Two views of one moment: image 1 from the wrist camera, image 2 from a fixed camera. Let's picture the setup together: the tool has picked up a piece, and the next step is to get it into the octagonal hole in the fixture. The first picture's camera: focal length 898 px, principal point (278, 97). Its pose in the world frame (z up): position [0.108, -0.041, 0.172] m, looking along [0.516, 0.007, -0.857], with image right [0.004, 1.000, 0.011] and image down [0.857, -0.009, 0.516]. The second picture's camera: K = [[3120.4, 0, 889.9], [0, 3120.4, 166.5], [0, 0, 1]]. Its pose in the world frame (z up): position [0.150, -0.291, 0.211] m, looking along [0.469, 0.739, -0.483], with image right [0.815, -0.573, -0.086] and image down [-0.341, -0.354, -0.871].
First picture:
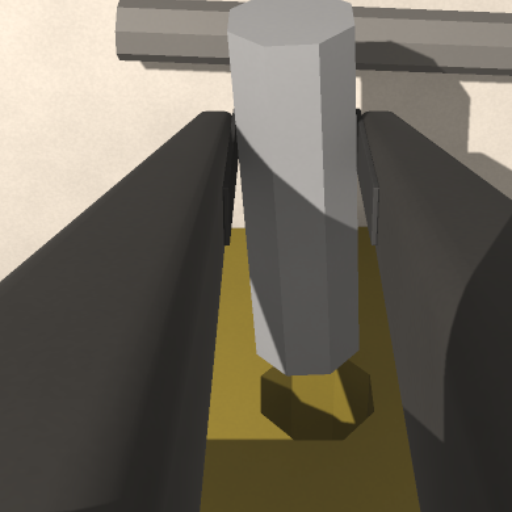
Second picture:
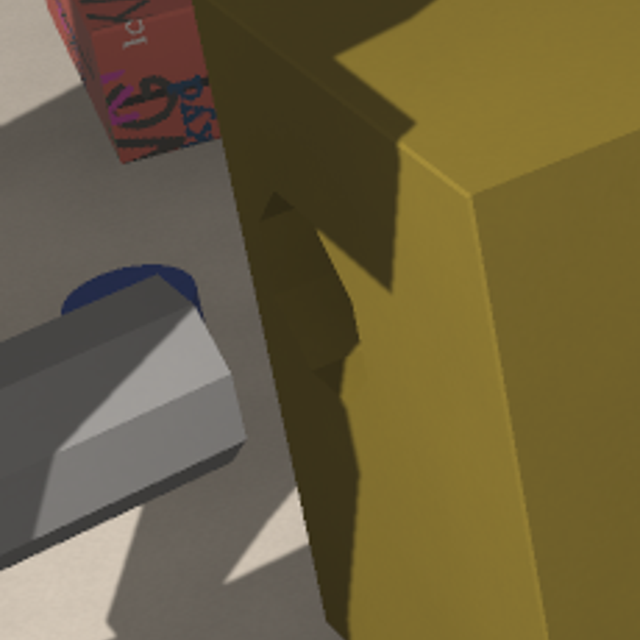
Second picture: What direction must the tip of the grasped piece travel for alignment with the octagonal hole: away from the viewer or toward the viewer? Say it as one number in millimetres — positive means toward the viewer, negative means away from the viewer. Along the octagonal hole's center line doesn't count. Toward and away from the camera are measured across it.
-1.0
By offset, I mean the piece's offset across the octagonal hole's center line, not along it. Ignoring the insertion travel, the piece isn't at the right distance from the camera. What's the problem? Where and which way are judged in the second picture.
It's too close to the camera.
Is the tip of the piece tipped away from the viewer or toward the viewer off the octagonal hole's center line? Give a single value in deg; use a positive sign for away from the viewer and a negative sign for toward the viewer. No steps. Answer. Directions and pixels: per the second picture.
2
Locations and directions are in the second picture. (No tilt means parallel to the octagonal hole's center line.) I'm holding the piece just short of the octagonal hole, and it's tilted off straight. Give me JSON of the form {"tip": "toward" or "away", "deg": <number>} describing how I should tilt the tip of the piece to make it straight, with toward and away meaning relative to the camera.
{"tip": "toward", "deg": 2}
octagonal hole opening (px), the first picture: (316, 393)
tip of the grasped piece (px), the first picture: (307, 336)
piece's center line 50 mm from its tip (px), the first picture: (295, 101)
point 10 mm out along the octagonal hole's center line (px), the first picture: (317, 356)
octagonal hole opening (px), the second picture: (312, 299)
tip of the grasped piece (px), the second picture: (194, 368)
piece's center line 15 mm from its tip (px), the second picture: (53, 433)
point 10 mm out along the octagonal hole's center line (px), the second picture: (220, 335)
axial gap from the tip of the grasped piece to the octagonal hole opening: 13.8 mm
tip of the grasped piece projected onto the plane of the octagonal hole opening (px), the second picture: (322, 317)
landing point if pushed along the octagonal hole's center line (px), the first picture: (306, 388)
